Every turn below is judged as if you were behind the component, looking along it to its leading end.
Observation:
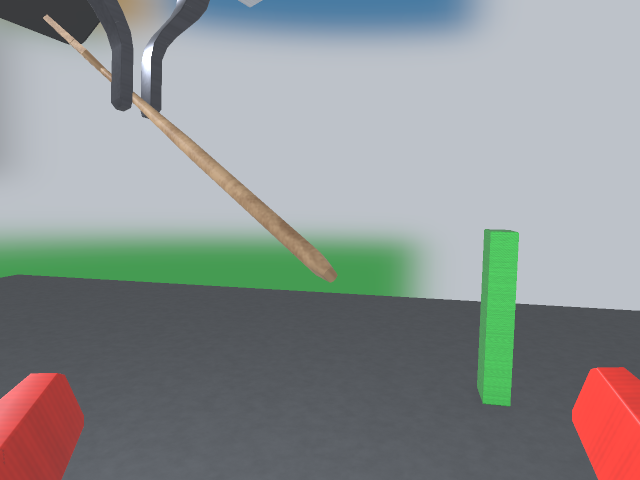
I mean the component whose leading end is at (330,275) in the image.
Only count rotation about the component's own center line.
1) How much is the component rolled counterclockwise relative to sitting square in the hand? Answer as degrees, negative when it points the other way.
27

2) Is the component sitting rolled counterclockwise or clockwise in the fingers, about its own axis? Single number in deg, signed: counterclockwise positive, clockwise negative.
27
